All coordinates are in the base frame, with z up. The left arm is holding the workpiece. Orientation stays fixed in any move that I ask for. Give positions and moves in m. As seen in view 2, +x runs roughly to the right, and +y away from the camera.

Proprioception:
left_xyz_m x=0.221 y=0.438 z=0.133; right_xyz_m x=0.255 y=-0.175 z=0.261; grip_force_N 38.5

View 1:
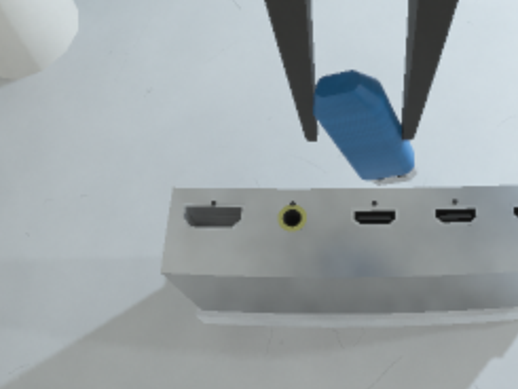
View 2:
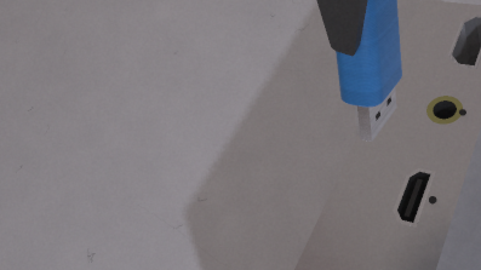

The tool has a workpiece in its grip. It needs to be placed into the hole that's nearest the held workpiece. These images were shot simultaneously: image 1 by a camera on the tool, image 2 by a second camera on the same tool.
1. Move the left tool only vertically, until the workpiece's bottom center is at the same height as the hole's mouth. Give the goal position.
x=0.221 y=0.438 z=0.099
